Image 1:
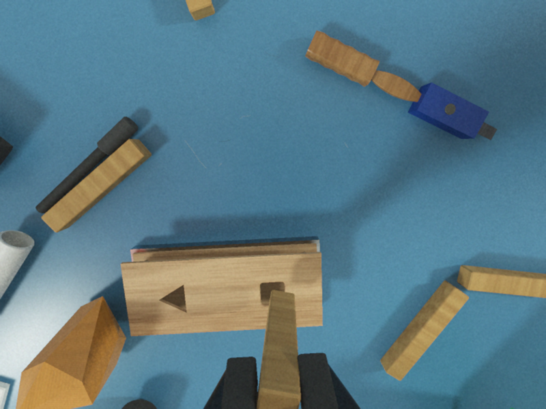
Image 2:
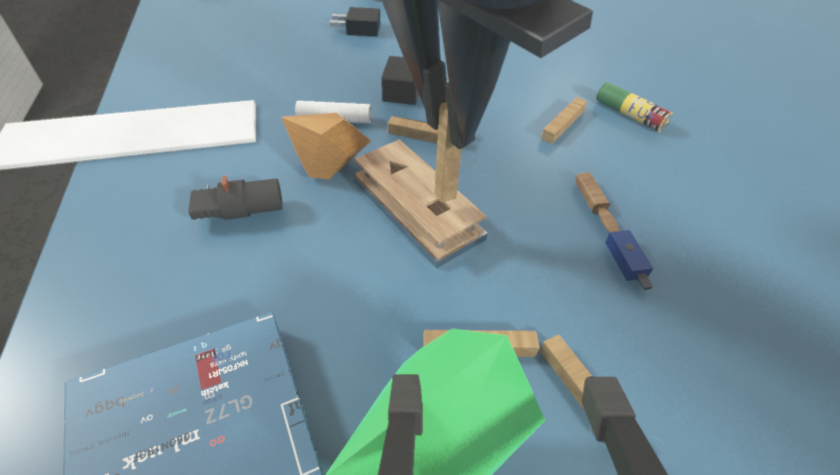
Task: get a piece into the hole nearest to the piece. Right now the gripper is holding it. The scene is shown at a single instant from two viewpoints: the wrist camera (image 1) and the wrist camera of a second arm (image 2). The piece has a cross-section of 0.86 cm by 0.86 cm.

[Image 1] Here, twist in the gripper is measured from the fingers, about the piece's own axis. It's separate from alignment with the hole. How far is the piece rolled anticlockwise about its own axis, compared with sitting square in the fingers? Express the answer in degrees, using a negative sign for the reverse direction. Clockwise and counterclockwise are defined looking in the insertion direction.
-12

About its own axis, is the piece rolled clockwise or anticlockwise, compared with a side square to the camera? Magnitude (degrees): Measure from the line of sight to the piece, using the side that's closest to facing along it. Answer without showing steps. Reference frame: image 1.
8° clockwise

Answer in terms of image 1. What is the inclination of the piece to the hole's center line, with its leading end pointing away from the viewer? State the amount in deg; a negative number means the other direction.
3

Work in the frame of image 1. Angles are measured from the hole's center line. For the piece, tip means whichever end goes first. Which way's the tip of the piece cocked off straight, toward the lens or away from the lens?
Away

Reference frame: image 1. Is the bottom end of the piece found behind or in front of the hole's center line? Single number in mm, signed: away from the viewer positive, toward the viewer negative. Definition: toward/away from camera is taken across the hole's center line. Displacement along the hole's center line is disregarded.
-1.2

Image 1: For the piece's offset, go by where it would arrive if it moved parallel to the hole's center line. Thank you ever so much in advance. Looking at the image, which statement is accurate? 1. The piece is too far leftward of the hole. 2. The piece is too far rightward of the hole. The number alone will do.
2

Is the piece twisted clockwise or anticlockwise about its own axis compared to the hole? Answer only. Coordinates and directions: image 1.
clockwise

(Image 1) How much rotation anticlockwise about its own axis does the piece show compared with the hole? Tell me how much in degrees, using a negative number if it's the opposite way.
-12

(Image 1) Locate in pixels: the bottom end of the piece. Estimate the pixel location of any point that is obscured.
(281, 302)

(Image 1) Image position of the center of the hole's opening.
(272, 294)

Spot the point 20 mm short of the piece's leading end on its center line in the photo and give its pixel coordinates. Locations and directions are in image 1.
(280, 332)

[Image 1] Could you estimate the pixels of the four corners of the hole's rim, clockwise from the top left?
(259, 283), (284, 281), (285, 304), (261, 306)

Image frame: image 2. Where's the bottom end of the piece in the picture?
(445, 196)

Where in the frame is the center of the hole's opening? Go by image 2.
(438, 206)

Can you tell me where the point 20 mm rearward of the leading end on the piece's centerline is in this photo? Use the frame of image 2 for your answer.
(448, 162)

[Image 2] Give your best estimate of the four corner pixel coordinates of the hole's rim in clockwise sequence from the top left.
(425, 204), (440, 197), (451, 208), (436, 216)

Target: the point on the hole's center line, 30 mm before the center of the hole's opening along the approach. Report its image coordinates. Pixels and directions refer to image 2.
(442, 160)

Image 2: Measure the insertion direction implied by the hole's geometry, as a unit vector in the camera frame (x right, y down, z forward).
[-0.03, 0.67, 0.74]

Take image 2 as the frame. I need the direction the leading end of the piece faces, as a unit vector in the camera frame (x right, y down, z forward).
[-0.03, 0.73, 0.69]

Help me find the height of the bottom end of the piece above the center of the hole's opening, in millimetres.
8.9

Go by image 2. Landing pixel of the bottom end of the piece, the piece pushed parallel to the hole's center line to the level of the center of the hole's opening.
(444, 208)

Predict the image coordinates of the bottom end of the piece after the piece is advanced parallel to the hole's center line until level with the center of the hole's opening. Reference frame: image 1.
(280, 290)
